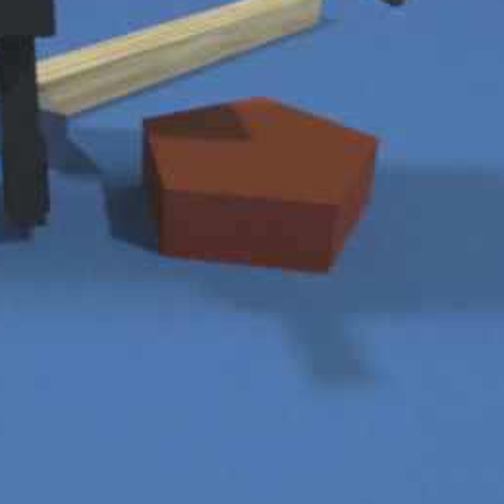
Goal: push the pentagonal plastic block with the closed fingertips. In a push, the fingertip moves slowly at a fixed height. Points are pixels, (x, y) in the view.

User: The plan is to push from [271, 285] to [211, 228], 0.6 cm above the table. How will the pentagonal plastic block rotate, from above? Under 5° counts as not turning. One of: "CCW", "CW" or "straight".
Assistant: CW
